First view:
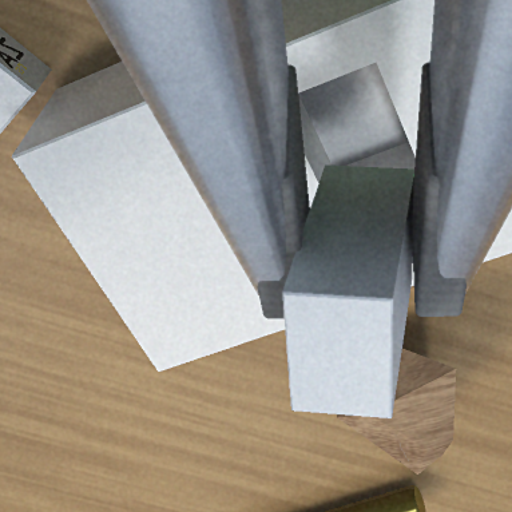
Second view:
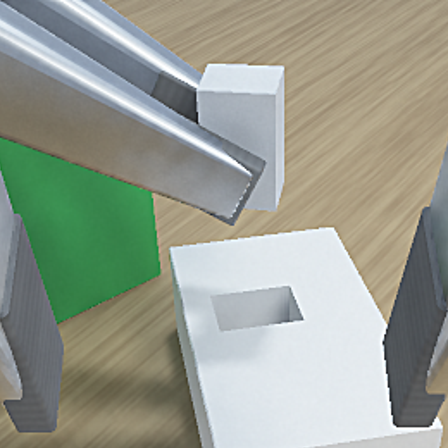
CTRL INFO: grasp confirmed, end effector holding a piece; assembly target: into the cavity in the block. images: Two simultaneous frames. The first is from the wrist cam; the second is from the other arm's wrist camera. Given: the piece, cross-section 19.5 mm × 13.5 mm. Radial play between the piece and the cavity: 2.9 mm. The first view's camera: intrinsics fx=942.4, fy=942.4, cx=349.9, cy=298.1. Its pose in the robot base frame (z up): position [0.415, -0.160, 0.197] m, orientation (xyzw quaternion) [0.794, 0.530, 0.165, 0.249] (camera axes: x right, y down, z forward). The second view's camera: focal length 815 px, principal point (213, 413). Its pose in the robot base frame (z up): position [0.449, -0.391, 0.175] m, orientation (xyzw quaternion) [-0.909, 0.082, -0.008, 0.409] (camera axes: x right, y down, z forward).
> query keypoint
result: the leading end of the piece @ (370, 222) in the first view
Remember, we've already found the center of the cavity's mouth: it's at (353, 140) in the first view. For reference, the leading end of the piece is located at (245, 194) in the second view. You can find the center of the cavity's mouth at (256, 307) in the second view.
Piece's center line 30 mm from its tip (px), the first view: (343, 341)
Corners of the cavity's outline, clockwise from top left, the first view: (278, 100), (376, 62), (424, 178), (332, 212)
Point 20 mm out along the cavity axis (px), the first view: (353, 191)
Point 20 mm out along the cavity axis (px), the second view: (254, 249)
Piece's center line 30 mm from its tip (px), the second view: (241, 91)
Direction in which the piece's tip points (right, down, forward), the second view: [0.06, 0.65, 0.76]
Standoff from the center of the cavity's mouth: 36 mm
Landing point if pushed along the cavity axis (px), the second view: (248, 302)
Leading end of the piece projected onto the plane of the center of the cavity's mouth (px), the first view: (367, 126)
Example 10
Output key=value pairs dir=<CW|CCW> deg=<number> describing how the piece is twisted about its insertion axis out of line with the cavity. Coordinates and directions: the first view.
dir=CW deg=21
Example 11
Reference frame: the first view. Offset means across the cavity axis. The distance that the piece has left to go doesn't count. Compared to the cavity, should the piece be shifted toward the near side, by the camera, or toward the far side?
Toward the far side, 3 mm.
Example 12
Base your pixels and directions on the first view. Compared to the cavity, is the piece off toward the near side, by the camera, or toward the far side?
Toward the near side, 3 mm.
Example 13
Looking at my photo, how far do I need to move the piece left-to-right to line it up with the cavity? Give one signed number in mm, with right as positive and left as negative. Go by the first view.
-3 mm
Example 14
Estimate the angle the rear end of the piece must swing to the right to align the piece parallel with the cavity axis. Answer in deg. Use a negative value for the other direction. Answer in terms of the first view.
+8
